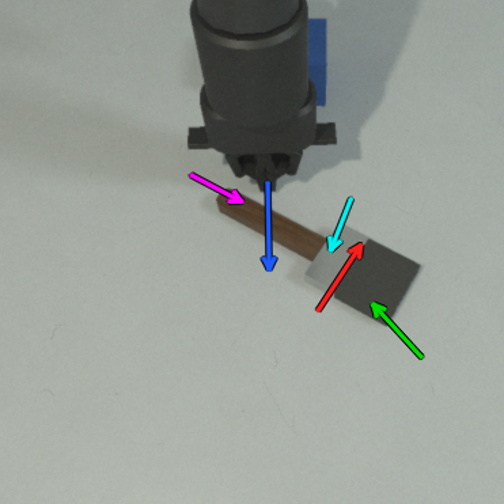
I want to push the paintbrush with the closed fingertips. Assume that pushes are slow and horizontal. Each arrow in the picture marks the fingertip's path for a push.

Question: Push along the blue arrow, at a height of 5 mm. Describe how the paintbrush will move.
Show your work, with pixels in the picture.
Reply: The push goes from [267, 182] to [269, 269].
In the picture, it goes mostly down.
The center of mass is at [328, 254].
The push's line passes left of the center of mass.
Pushing down, left of the center of mass, turns it counterclockwise.
Answer: It slides, and turns counterclockwise by about 40° (seen from above).
